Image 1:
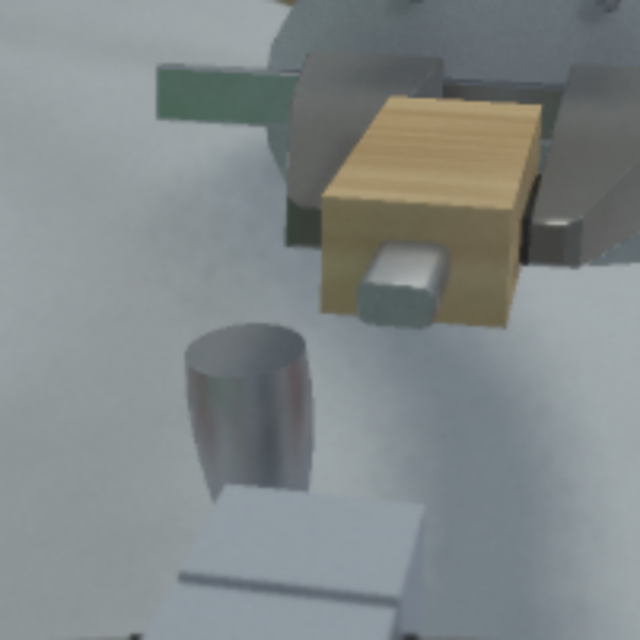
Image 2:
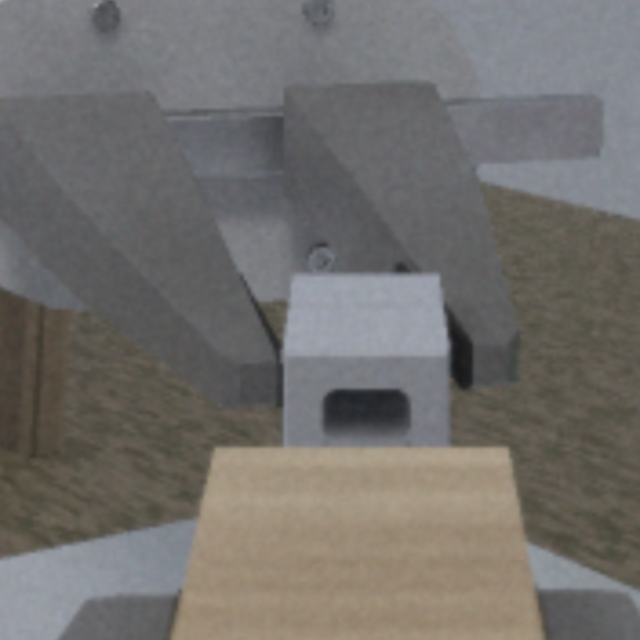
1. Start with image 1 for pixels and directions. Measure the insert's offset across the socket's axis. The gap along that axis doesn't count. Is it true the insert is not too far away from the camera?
Yes
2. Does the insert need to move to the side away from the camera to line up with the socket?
Yes
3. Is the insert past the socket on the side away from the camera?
No
